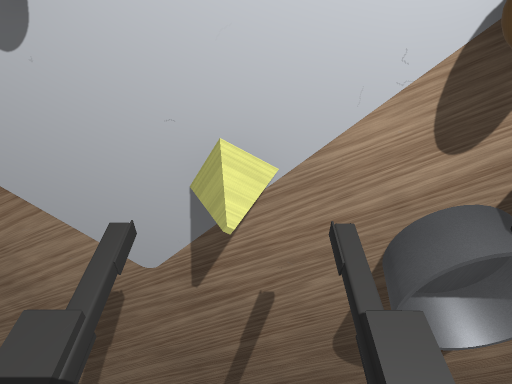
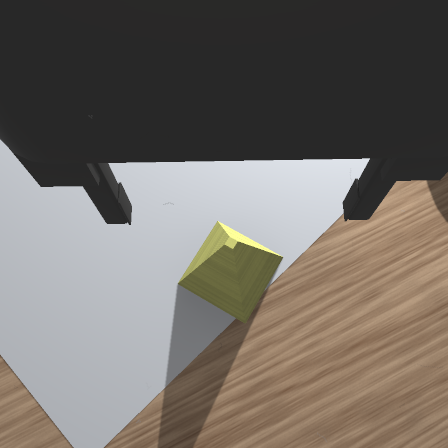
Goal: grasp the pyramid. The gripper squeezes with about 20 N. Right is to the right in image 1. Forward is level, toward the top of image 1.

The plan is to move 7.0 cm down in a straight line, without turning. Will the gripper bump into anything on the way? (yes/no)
yes
